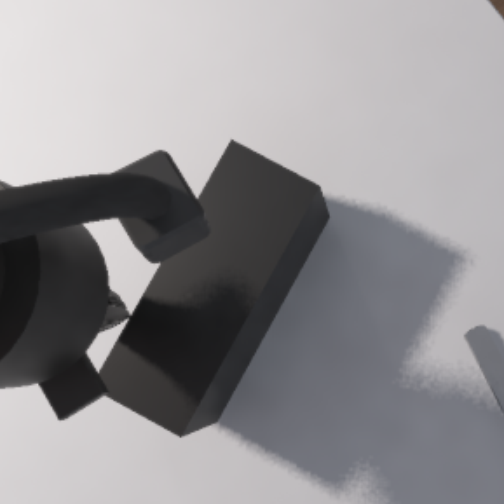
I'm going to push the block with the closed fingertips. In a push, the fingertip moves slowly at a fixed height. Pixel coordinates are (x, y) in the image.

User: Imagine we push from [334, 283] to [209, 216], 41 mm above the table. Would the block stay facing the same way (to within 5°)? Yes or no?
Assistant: No
